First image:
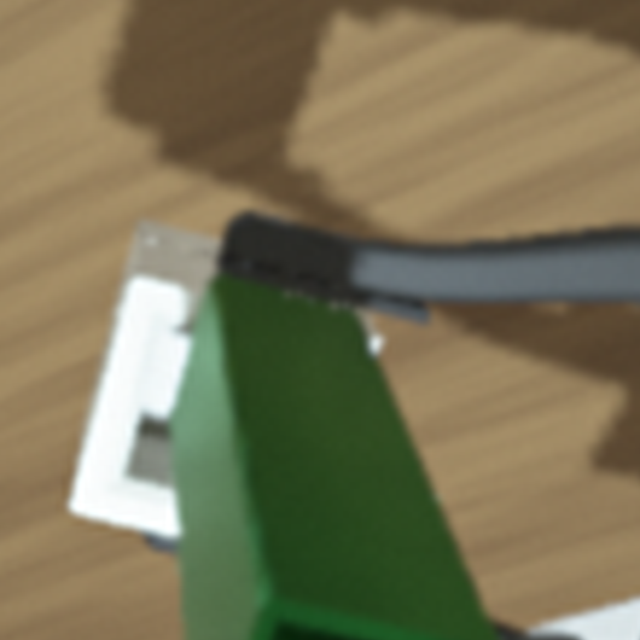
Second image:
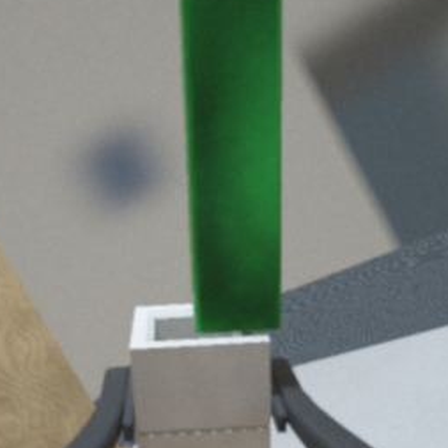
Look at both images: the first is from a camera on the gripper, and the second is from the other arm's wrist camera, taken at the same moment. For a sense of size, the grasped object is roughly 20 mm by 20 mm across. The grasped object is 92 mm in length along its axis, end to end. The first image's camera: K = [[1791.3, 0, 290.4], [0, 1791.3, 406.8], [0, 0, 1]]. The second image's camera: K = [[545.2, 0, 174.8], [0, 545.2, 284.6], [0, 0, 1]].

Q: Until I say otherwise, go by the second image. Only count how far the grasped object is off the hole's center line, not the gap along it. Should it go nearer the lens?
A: No
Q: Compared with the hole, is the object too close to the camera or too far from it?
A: Too close
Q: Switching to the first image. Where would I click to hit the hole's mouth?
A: (224, 426)
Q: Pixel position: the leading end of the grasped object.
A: (265, 367)
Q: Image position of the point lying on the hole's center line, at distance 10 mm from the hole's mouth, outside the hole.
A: (226, 454)
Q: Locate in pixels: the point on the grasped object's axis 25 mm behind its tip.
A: (281, 436)
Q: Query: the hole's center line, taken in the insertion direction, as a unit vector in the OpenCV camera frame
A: [-0.06, -0.32, 0.94]
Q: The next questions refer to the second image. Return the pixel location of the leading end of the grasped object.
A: (234, 317)
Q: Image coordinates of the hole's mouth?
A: (195, 322)
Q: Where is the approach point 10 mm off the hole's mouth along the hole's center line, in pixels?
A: (194, 284)
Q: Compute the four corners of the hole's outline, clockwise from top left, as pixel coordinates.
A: (154, 312), (232, 307), (244, 334), (152, 339)
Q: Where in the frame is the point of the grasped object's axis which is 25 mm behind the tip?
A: (231, 217)
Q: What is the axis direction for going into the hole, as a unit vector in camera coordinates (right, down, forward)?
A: [0.05, 0.97, 0.25]
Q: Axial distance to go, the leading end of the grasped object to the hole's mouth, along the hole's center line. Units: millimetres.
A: 1.6 mm
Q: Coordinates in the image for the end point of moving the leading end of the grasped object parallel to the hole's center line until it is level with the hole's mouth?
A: (234, 323)
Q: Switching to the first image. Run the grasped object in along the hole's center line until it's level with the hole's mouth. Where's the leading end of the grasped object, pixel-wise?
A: (264, 363)
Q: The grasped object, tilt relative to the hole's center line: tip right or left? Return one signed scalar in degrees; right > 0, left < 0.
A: -1
